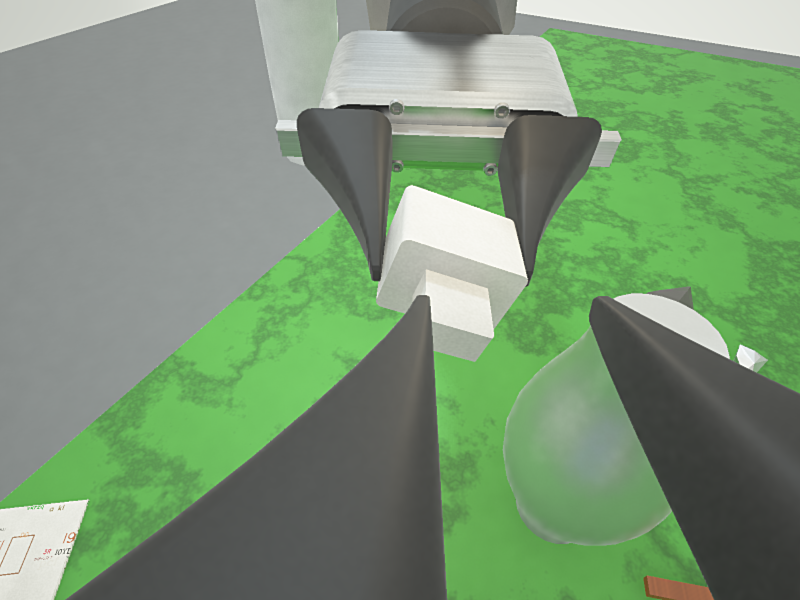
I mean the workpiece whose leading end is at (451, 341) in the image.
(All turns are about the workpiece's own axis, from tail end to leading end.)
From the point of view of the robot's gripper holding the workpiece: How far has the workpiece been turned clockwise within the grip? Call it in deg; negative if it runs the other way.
-19
